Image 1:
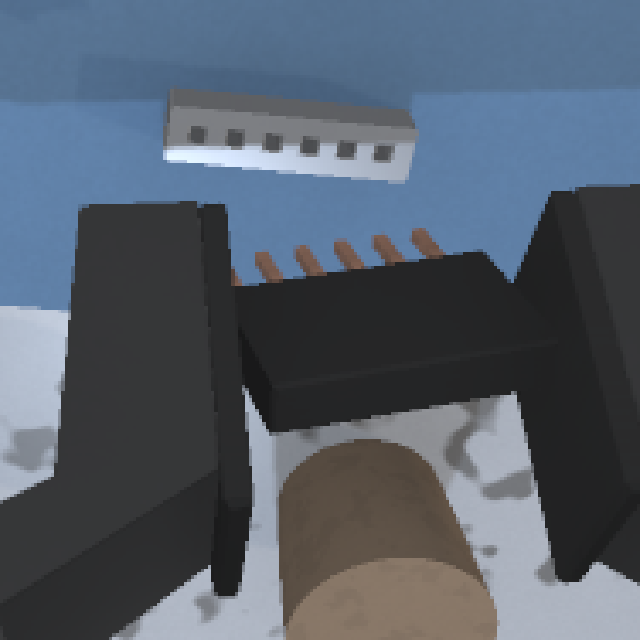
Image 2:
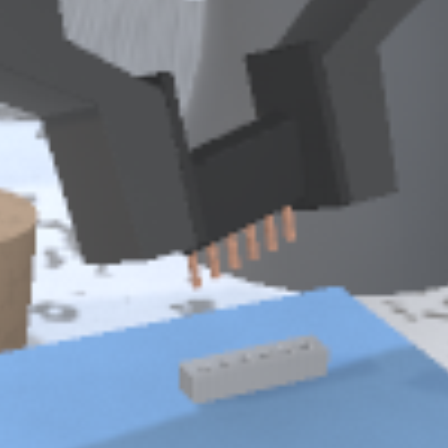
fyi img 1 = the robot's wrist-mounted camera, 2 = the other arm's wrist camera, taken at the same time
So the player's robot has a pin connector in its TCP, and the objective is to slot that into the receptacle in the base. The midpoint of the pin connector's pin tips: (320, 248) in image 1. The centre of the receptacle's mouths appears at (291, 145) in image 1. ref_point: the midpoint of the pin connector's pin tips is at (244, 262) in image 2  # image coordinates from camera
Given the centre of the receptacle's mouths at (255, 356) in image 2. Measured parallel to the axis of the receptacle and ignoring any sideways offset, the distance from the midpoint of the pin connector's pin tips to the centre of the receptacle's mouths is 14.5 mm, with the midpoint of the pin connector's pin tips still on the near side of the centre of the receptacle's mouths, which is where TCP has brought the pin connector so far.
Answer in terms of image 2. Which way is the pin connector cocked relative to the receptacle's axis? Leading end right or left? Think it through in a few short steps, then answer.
Leading end at (244, 262)
20 mm back along its center line: (226, 144)
If it were straight, that would be at (251, 136)
The difference has a component of 24.4 px left
At about 7.0 px/mm, that's 24.4 / 7.0 = 3.5 mm
Its rear end leans asin(3.5 / 20) = 10° that way, so its leading end points right
Answer: right

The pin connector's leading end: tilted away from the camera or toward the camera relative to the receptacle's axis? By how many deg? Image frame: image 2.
away, 7°

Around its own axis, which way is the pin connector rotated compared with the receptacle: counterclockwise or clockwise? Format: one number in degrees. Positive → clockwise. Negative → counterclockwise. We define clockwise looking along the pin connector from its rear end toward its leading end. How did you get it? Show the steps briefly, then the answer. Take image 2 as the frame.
Across its leading end, its midline runs from (194, 288) to (293, 237)
Matched to the receptacle, that would run from (189, 285) to (298, 241)
So it's rolled about 8° counterclockwise
Answer: -8

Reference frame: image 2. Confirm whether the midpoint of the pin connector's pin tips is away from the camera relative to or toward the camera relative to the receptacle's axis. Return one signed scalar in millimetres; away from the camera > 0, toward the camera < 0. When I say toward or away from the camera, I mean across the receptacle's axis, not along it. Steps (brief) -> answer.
Image 2: leading end at (244, 262), receptacle at (255, 356)
Image 1: leading end at (320, 248), receptacle at (291, 145)
Let g be the gap along the axis, d the offset away from image 2's camera, and s the offset to the right in image 2
s ≈ -2.4 mm
In image 2 it looks 13.5 mm out along the axis: 0.88 g + 0.47 d = 13.5
In image 1 it looks 0.1 mm across the axis (right is positive): -0.82 d - 0.57 s = 0.1
Solving: g = 14.5 mm, d = 1.5 mm
Answer: 1.5

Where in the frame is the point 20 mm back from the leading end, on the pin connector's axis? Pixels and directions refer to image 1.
(414, 384)

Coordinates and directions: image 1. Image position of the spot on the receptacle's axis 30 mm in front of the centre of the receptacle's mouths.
(339, 320)

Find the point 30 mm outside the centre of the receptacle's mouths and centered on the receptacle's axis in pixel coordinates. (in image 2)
(266, 170)

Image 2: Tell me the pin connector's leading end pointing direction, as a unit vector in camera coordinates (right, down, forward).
[0.14, 0.88, 0.46]

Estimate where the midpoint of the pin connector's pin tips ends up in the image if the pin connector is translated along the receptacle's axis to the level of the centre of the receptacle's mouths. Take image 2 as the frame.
(239, 349)

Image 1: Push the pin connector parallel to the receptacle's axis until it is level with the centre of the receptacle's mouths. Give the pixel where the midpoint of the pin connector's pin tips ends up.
(299, 171)

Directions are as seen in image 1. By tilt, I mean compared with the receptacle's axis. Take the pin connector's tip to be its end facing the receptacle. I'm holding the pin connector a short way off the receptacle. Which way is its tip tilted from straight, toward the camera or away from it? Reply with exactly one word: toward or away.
toward

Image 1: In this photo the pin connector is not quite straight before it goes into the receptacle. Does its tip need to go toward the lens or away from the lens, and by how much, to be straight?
Away from the lens, 4°

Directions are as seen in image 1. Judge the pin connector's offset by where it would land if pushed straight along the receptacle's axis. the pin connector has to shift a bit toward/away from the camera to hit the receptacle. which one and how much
toward, 2.9 mm

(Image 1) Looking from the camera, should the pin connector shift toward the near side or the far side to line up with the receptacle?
Near side
